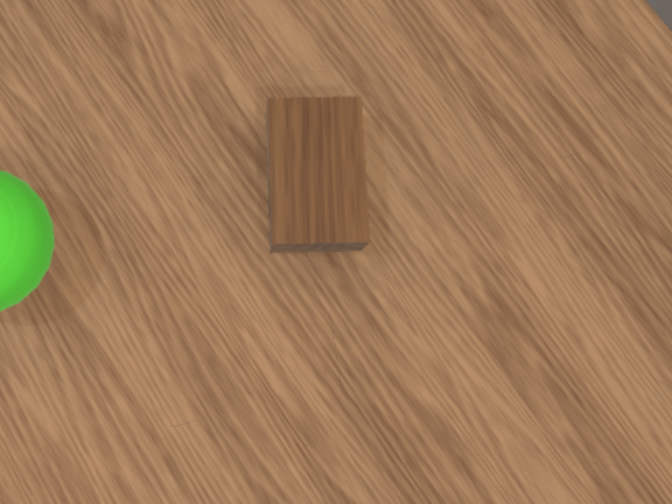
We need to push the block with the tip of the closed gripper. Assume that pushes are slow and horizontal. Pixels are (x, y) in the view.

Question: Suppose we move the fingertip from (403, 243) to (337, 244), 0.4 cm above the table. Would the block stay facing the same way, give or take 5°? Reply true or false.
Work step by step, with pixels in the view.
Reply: In the view, it goes mostly left.
The center of mass is at (315, 175). Projected to the push's height, it's at (313, 180).
The push's line passes below the center of mass.
Pushing left, below the center of mass, turns it clockwise.
Answer: false
